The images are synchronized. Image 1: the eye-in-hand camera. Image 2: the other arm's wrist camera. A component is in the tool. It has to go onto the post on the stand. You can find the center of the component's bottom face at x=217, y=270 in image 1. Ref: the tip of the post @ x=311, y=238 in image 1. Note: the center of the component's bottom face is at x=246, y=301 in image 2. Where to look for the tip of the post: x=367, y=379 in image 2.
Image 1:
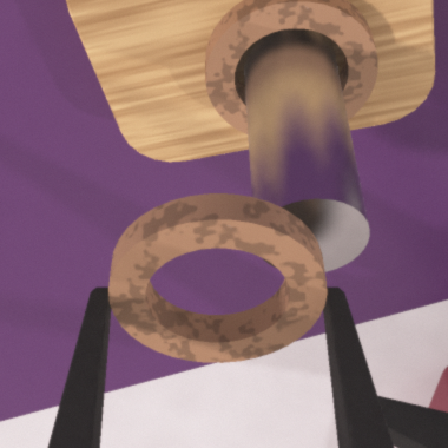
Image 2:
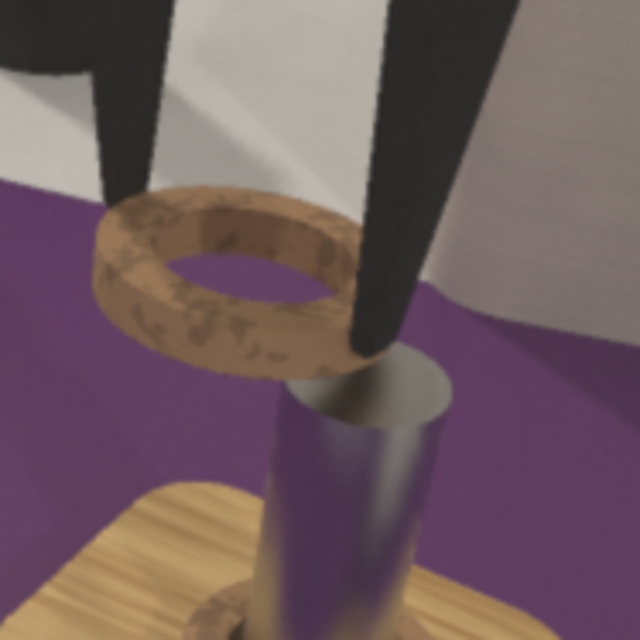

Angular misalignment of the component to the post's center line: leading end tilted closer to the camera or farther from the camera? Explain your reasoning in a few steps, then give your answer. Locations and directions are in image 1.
If it were straight, the component would be seen about 51° from end-on
It's seen about 48° from end-on
Its rear end leans 51 - 48 = 3° closer to the camera, so its leading end points farther from the camera
=> Farther
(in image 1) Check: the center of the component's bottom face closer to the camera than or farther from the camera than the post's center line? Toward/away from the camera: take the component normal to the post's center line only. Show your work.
Image 1: leading end at x=217, y=270, post at x=311, y=238
Image 2: leading end at x=246, y=301, post at x=367, y=379
Let g be the gap along the axis, d the offset away from image 1's camera, and s the offset to the right in image 1
s ≈ -16.4 mm
In image 1 it looks 3.4 mm out along the axis: 0.76 g + 0.65 d + 0.05 s = 3.4
In image 2 it looks 6.3 mm out along the axis: 0.85 g - 0.47 d - 0.25 s = 6.3
Solving: g = 3.8 mm, d = 2.1 mm
=> Farther
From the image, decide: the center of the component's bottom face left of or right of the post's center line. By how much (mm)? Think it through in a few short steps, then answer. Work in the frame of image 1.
Leading end at x=217, y=270, post at x=311, y=238
Gap along the axis ≈ 3.8 mm
Pushed straight on, it lands at x=216, y=253
Its miss has a component of 95.9 px left
Scale that way ≈ 5.84 px/mm
Offset = 95.9 / 5.84 = 16.4 mm
=> Left, 16.4 mm
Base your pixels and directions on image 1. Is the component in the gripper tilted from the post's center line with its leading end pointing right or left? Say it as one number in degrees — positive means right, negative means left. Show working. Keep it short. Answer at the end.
Leading end at x=217, y=270
10 mm back along its center line: x=217, y=316
If it were straight, that would be at x=217, y=318
The difference has a component of 0.3 px right
At about 6.19 px/mm, that's 0.3 / 6.19 = 0.0 mm
Its rear end leans asin(0.0 / 10) = 0° that way
=> 0
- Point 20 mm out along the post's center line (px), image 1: x=324, y=337
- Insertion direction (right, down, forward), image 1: [0.00, -0.74, 0.67]
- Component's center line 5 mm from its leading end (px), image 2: x=252, y=262
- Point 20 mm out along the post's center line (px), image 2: x=398, y=220
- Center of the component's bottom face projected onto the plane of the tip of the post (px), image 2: x=242, y=329
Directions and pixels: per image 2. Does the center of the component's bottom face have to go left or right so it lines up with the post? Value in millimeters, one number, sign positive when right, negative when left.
+15.2
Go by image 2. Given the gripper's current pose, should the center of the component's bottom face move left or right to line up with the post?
Right
